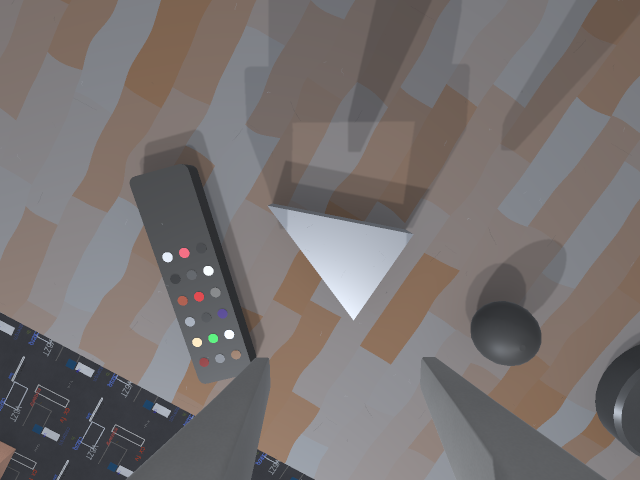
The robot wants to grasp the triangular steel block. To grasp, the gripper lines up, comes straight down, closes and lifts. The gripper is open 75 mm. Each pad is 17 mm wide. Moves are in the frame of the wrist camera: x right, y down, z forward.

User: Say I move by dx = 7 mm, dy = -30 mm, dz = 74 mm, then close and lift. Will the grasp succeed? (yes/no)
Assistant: no

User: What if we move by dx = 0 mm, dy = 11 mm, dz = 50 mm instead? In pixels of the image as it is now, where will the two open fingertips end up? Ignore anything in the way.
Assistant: (281, 359) and (397, 358)

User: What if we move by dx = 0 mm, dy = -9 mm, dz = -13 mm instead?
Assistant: (265, 364) and (428, 364)

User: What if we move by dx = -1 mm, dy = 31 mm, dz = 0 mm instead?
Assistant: (268, 434) and (419, 434)

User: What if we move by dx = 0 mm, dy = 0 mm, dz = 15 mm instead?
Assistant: (274, 361) and (412, 361)
